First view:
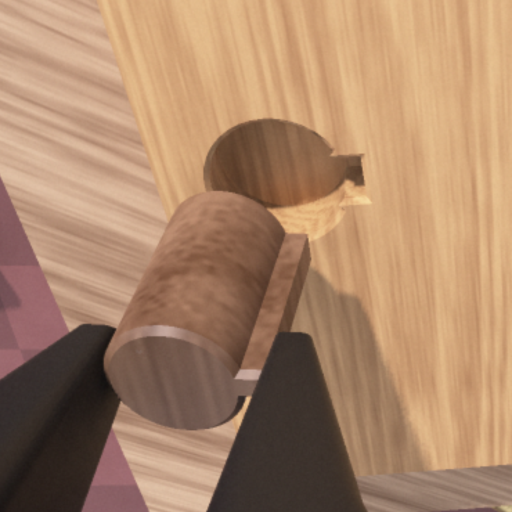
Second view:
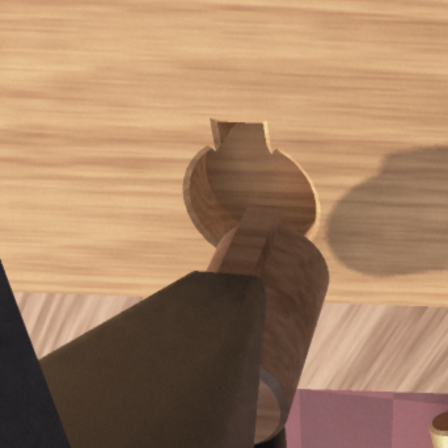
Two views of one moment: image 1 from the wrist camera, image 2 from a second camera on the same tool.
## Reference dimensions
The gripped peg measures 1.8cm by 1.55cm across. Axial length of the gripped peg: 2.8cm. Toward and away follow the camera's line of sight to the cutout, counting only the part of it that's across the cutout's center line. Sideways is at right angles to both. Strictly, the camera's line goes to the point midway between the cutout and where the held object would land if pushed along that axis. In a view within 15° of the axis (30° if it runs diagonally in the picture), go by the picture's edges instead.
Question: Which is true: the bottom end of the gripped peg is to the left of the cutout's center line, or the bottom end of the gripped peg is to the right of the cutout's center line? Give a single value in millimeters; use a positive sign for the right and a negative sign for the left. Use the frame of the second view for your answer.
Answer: 6.4
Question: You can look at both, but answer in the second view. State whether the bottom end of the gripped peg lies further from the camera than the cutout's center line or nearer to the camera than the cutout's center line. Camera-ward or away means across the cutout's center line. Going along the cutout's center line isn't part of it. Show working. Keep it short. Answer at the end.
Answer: The second view: leading end at (274, 266), cutout at (252, 203)
The first view: leading end at (231, 240), cutout at (278, 184)
Let g be the gap along the axis, d the offset away from the second view's camera, and s the offset to the right in the second view
s ≈ 6.4 mm
In the second view it looks 5.9 mm out along the axis: 0.5 g + 0.87 d - 0.04 s = 5.9
In the first view it looks 8.1 mm out along the axis: 0.53 g - 0.19 d + 0.83 s = 8.1
Solving: g = 6.5 mm, d = 3.4 mm
Final answer: further
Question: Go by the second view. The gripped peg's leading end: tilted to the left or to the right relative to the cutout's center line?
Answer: left
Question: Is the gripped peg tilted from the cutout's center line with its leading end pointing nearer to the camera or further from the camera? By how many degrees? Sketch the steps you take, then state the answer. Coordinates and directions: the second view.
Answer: If it were straight, the gripped peg would be seen about 32° from end-on
It's seen about 38° from end-on
Its tail end leans 38 - 32 = 6° further from the camera, so its leading end points nearer to the camera
Final answer: 6° nearer
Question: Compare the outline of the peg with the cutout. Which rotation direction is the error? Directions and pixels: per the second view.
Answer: Clockwise
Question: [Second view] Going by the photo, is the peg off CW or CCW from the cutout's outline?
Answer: It's off 3° CW.
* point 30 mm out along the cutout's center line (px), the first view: (256, 328)
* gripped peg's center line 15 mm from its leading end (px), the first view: (203, 311)
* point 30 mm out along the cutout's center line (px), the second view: (189, 315)
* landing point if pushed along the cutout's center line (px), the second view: (284, 244)
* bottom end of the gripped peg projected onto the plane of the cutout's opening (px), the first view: (237, 212)
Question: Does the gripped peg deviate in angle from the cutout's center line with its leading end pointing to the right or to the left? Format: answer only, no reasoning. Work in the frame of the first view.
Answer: right
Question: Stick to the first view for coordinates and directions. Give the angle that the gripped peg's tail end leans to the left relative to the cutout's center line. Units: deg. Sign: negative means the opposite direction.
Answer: 6
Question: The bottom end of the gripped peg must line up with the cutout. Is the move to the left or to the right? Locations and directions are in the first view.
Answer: right
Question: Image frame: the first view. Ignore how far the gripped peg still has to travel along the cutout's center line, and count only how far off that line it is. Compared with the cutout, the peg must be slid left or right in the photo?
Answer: Right
